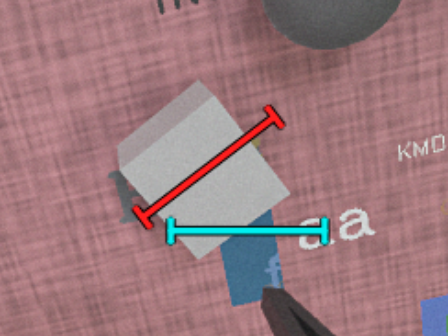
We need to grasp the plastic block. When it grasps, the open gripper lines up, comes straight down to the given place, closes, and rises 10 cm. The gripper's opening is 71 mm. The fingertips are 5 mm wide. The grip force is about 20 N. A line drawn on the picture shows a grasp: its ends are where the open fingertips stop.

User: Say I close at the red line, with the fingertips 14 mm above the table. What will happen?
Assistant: It's held firmly, and lifts cleanly.
